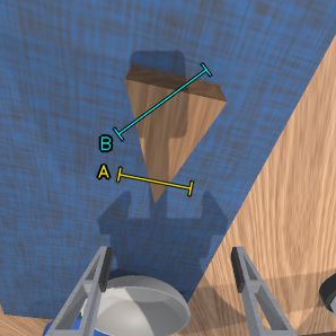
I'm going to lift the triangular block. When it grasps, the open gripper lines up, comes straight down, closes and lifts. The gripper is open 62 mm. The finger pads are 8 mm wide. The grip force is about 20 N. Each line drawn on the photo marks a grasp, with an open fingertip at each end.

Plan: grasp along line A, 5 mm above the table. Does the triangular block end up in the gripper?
Yes
